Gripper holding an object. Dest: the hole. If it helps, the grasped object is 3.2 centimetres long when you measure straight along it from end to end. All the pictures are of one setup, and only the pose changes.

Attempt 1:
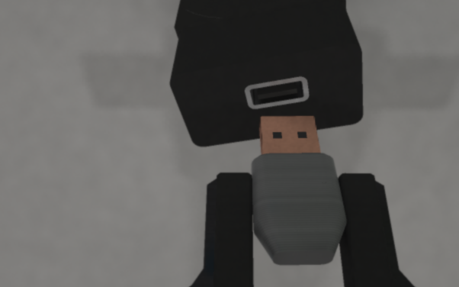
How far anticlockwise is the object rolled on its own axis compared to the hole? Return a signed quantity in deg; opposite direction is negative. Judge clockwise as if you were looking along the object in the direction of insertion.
-12
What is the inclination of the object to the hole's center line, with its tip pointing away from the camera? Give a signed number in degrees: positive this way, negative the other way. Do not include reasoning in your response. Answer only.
-6
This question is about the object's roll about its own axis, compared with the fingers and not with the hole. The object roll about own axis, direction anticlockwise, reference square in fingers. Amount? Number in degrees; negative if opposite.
0
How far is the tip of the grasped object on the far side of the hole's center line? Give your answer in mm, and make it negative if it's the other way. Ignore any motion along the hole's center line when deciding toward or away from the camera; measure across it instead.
0.9
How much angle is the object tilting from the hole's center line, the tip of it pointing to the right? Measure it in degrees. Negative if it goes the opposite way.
0
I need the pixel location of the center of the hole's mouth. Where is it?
(277, 93)

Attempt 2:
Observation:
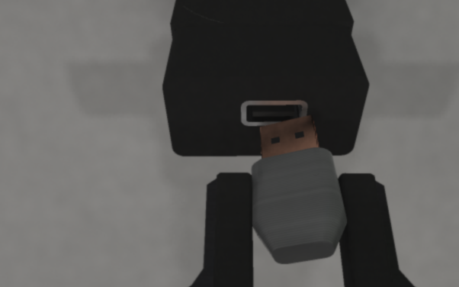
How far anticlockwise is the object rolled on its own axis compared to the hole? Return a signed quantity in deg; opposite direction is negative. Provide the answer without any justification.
17
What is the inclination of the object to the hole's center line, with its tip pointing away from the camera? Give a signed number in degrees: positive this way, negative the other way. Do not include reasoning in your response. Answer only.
0
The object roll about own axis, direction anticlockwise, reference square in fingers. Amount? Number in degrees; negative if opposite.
18
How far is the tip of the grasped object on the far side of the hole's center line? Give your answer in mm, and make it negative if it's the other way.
2.7
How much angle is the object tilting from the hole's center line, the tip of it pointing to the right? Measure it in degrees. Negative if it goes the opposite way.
0
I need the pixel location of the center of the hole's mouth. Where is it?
(273, 113)

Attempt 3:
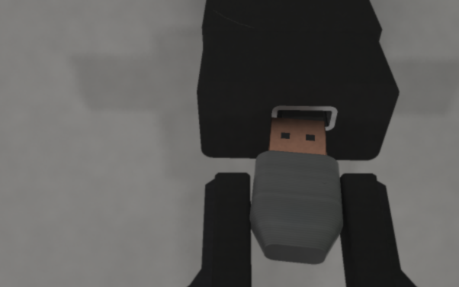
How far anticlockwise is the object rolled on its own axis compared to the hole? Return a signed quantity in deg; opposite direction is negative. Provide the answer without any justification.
0
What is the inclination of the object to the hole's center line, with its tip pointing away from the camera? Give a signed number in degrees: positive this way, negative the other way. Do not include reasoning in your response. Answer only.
-1
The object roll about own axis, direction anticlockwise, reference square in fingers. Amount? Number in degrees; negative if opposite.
0
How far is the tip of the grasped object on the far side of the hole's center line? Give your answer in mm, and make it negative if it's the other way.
-1.1
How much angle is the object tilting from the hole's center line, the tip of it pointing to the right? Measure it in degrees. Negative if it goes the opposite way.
5
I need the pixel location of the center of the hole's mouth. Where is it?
(303, 118)

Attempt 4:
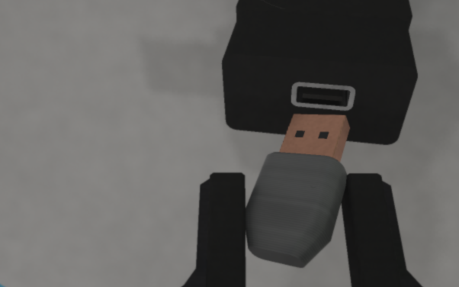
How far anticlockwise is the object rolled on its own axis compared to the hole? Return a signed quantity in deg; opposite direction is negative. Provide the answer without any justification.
19
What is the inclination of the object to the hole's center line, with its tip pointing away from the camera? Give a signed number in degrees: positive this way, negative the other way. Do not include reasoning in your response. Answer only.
-12
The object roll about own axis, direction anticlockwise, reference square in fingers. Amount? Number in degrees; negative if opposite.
25
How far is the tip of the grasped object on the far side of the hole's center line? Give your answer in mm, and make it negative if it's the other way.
-2.3
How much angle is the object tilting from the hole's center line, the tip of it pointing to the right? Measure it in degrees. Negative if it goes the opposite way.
12
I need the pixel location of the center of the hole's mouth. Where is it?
(322, 96)
